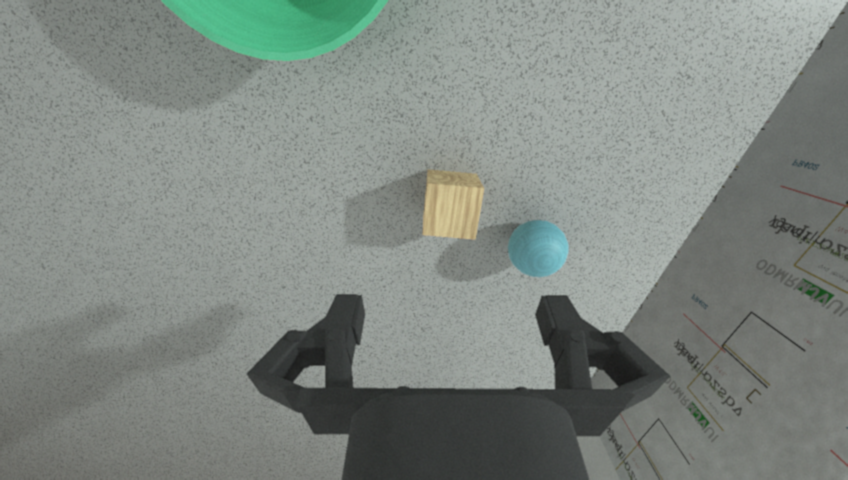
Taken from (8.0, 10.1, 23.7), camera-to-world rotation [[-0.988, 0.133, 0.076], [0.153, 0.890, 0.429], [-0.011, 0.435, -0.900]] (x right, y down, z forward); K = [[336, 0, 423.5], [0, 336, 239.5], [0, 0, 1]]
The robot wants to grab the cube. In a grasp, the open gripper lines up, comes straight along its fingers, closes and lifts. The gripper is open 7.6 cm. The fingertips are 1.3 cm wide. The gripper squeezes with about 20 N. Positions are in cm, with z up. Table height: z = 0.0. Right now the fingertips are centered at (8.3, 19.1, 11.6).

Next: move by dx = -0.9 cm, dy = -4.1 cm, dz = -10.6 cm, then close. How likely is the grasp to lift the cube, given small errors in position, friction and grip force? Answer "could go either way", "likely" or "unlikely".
could go either way
